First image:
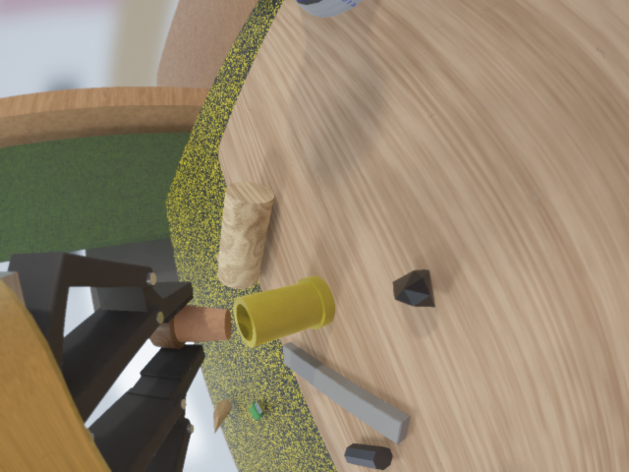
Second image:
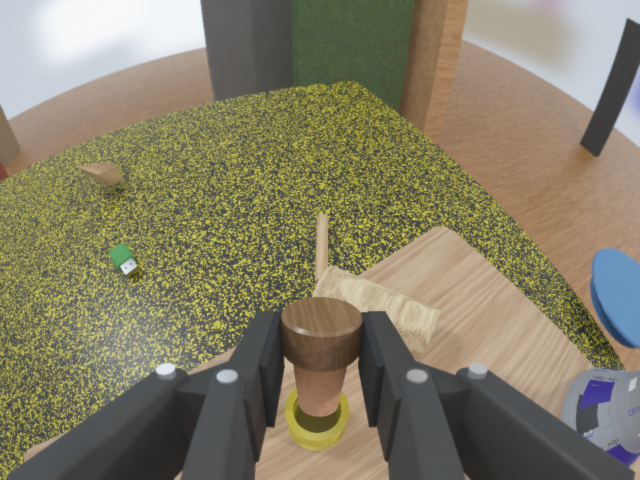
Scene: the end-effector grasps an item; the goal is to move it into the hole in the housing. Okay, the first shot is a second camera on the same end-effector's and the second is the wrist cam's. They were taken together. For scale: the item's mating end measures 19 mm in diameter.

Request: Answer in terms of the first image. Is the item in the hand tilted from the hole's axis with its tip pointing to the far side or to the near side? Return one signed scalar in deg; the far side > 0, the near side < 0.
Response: -31.1
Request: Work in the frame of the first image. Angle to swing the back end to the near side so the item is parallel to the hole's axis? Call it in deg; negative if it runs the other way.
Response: 31.1
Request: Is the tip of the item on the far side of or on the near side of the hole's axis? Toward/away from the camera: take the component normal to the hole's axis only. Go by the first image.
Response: Far side
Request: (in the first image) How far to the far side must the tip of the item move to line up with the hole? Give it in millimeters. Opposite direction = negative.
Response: -1.1
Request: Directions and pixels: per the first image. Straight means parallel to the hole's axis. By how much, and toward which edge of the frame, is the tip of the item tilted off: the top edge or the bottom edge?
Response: 14.9° toward the bottom edge
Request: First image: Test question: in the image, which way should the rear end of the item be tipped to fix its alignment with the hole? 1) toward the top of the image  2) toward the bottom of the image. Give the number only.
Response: 2
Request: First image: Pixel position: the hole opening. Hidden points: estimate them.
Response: [244, 322]
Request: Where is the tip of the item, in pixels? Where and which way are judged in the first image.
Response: [228, 324]
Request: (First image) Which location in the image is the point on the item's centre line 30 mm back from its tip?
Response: [173, 323]
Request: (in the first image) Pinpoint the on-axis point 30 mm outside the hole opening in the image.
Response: [187, 337]
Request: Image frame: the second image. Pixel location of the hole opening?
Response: [317, 409]
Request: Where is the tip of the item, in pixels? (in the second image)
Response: [318, 402]
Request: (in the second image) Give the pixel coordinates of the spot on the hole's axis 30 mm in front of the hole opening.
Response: [317, 393]
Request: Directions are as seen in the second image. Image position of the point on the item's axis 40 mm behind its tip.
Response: [322, 313]
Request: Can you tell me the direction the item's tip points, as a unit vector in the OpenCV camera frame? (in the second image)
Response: [-0.03, 0.97, 0.26]
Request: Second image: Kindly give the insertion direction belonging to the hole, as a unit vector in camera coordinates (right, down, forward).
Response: [-0.01, 0.65, 0.76]
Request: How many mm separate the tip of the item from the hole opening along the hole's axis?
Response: 8.1 mm
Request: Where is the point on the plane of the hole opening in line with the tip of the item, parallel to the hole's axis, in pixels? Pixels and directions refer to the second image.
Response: [318, 406]
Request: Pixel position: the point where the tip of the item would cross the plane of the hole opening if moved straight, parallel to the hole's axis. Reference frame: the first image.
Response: [242, 320]
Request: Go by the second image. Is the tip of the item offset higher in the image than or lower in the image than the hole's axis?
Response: Higher
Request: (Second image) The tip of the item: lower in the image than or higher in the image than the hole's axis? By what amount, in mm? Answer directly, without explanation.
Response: Higher, 1.4 mm
